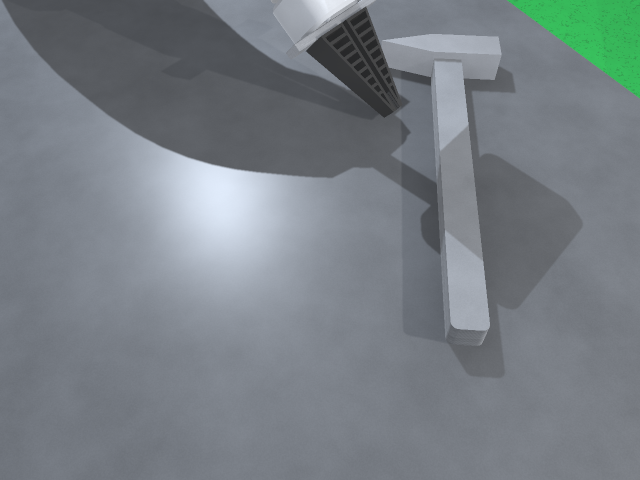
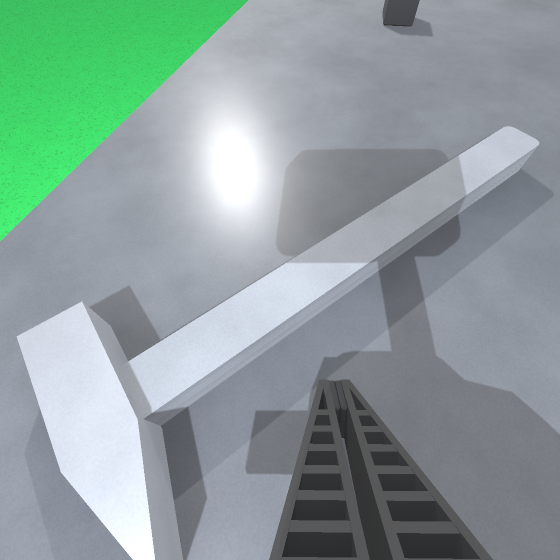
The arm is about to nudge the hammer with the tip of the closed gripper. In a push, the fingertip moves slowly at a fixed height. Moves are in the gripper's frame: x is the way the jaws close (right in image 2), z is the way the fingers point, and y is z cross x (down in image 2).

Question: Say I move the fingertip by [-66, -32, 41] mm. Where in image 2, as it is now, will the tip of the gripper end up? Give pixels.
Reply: [177, 272]

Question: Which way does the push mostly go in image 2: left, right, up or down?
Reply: left

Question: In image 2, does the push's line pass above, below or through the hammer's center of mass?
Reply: Above it

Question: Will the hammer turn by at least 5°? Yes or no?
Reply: Yes
